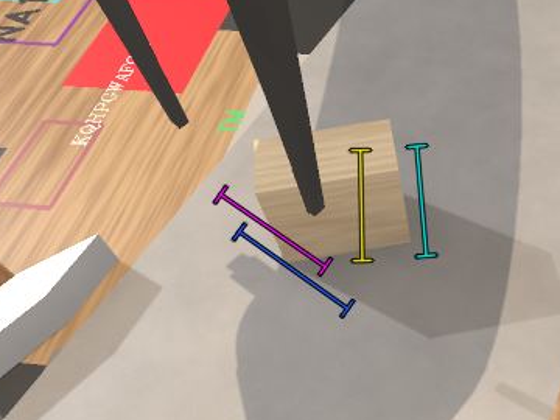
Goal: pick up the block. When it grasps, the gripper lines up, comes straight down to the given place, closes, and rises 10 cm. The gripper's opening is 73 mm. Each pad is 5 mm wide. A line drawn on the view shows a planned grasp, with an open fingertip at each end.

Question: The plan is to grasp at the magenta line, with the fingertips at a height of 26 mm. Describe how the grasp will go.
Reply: It slips out as the fingers close.
